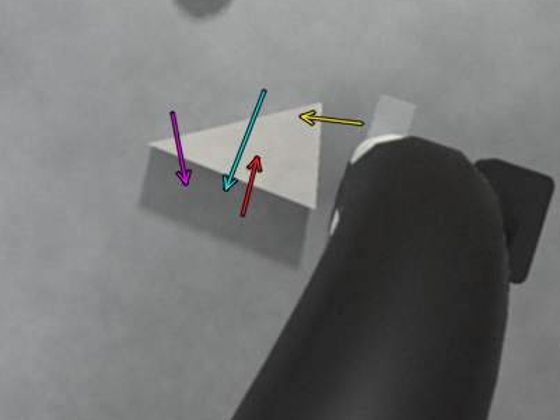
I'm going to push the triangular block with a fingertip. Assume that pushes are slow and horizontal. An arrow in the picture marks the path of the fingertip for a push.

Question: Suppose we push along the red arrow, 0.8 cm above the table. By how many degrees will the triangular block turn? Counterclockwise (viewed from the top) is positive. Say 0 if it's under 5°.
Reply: 0
